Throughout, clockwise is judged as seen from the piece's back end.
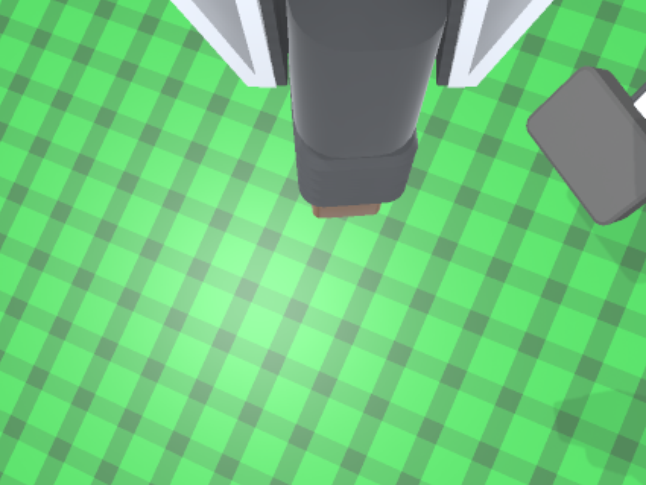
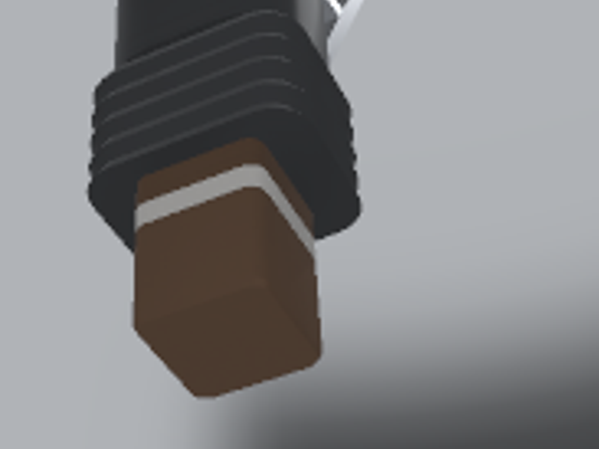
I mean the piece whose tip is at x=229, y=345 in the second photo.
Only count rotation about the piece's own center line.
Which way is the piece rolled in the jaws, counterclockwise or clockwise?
counterclockwise
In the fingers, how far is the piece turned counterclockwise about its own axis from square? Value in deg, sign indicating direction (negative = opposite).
+6.0
